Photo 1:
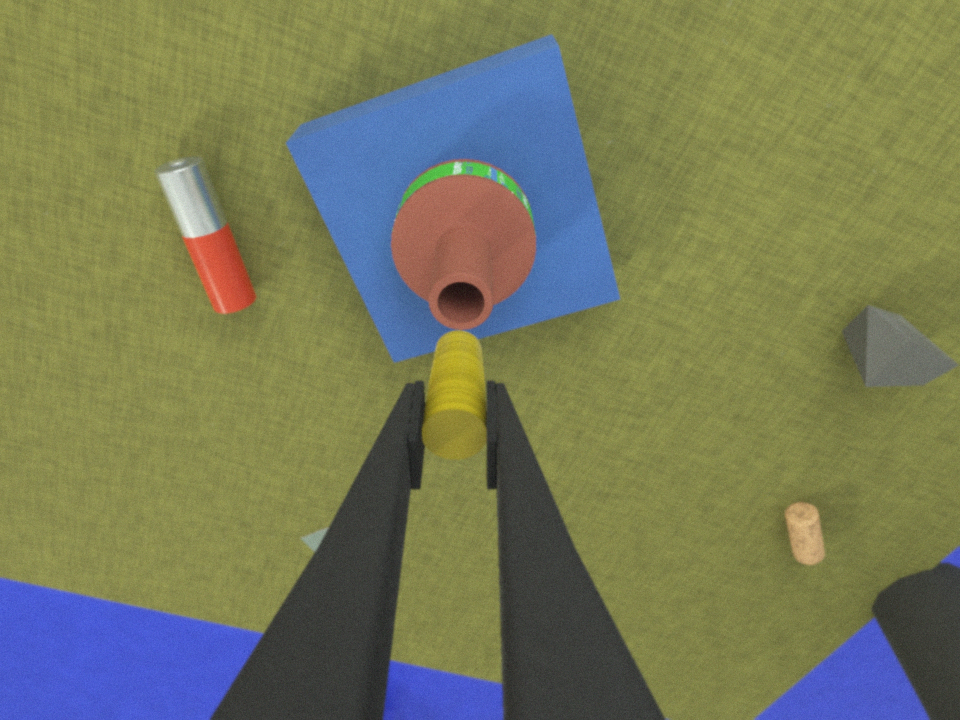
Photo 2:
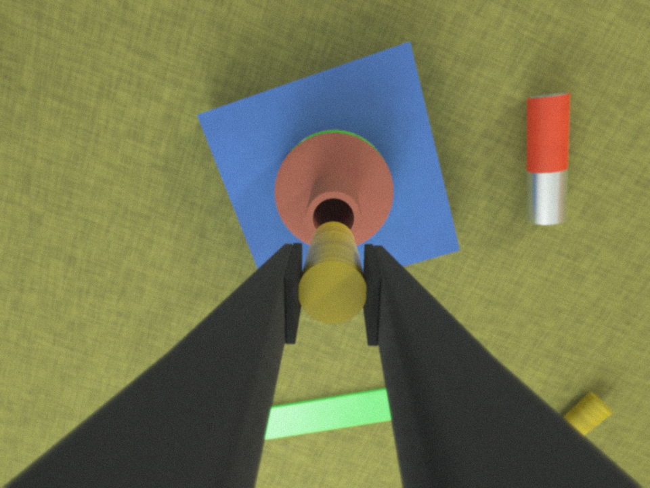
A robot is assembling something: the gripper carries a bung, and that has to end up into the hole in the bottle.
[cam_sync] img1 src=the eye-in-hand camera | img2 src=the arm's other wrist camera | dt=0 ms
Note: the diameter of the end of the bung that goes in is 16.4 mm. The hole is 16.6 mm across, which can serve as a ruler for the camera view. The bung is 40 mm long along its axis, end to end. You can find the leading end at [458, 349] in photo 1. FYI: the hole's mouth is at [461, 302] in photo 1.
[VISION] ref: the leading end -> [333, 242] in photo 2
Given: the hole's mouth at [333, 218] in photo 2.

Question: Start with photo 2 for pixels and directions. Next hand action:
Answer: It's lined up and straight, so push it straight in.
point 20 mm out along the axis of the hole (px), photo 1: [459, 333]
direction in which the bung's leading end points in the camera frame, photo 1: [0.00, -0.57, 0.83]
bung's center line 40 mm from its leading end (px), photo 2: [332, 292]
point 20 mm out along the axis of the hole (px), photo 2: [333, 233]
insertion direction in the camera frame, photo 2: [0.02, -0.32, 0.95]
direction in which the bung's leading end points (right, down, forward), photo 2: [0.02, -0.32, 0.95]
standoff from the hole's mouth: 30 mm
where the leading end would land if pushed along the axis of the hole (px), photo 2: [333, 218]
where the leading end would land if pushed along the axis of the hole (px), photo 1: [461, 302]
